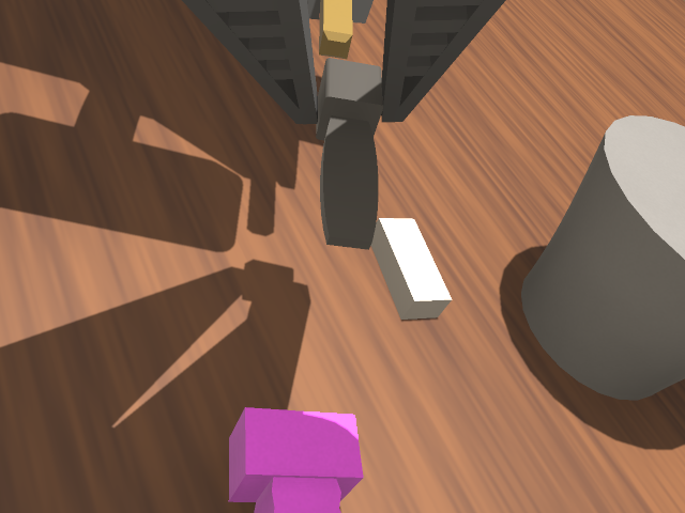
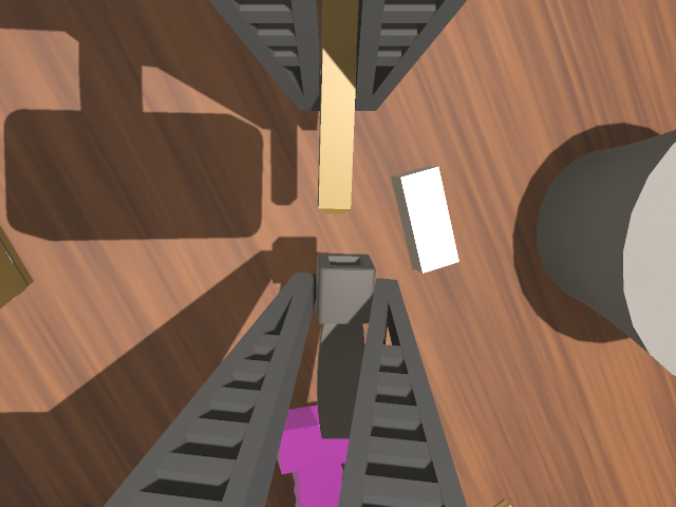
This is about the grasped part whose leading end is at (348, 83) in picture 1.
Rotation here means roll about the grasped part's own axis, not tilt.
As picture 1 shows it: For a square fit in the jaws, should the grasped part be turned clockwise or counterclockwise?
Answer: counterclockwise

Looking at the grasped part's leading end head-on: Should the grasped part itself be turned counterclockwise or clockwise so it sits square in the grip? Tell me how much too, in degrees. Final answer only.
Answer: 13.0° clockwise

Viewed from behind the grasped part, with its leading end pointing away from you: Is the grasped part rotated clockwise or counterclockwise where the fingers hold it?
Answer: clockwise

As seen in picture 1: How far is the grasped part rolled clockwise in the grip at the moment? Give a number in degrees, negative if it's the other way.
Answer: 13.0
